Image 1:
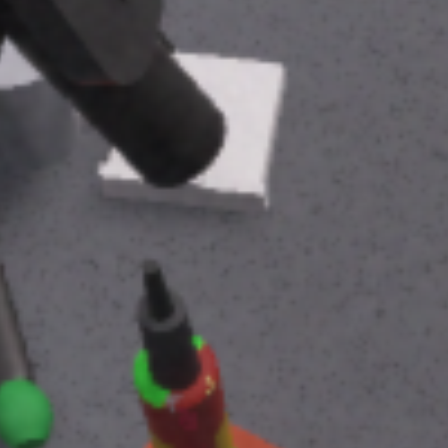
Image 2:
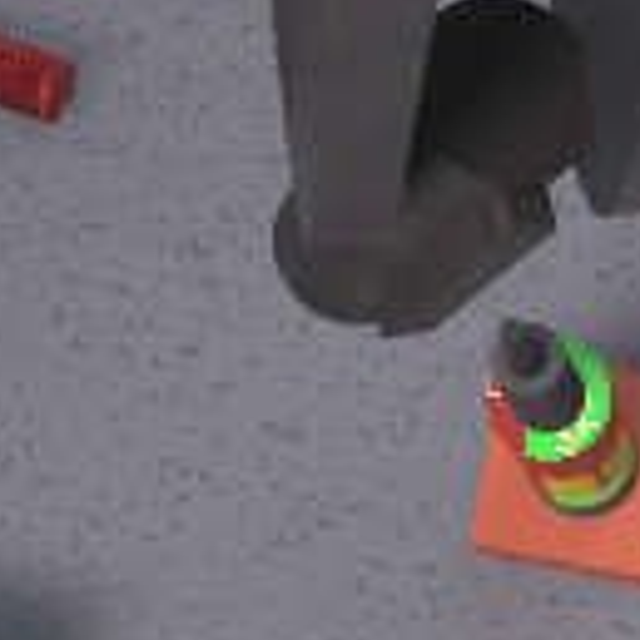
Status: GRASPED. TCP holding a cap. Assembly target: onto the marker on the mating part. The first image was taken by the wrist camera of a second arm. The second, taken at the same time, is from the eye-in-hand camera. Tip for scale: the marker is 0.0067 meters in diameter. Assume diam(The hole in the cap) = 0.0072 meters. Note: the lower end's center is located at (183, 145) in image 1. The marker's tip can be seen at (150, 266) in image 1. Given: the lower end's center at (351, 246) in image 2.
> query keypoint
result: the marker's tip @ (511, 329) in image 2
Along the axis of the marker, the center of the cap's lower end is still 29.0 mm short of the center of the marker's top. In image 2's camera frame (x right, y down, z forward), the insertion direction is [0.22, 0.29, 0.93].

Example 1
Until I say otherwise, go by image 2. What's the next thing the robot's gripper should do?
Swing the cap's tail end 26 degrees left, pivoting on its lower end. Shift the cap 7.0 mm right. Then guide it straight on.
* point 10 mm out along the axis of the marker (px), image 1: (140, 223)
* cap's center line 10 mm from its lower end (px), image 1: (131, 90)
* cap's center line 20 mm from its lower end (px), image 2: (446, 149)
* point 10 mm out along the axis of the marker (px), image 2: (495, 300)
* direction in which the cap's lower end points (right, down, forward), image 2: [-0.23, 0.32, 0.92]
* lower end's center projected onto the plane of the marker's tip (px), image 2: (420, 338)
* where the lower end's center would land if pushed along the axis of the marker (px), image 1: (209, 278)
